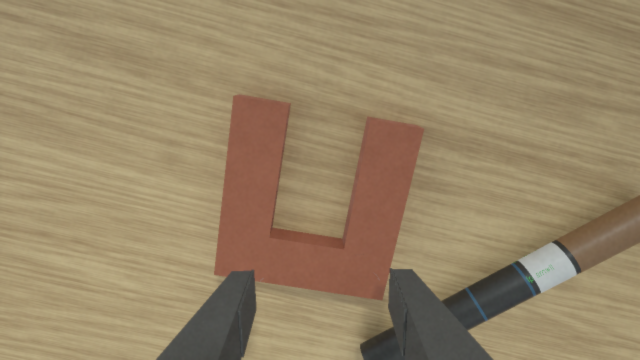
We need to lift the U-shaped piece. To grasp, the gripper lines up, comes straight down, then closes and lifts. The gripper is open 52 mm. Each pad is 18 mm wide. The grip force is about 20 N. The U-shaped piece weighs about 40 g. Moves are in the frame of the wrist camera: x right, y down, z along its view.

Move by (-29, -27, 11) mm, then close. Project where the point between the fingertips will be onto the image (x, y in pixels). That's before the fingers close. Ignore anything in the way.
(253, 216)

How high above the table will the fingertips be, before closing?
9 mm

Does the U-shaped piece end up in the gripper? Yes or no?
Yes
